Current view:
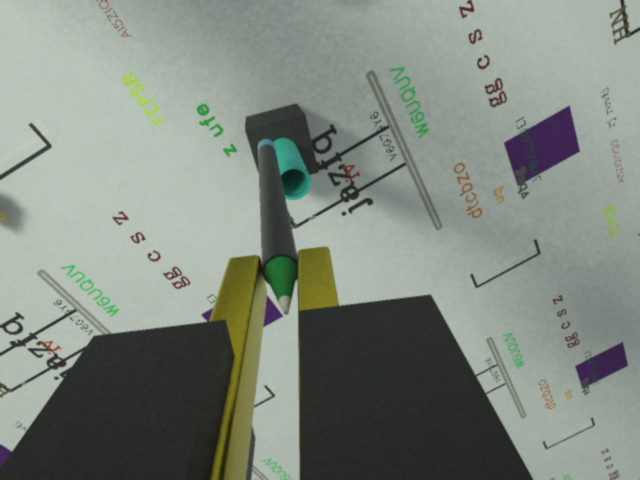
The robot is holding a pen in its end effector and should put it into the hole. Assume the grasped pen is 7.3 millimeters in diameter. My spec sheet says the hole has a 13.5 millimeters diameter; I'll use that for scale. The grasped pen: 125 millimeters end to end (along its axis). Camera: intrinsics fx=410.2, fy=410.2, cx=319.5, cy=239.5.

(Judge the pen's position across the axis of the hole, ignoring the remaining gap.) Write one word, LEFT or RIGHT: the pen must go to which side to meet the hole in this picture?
RIGHT
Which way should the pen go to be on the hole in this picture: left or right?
right
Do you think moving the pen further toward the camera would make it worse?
Yes
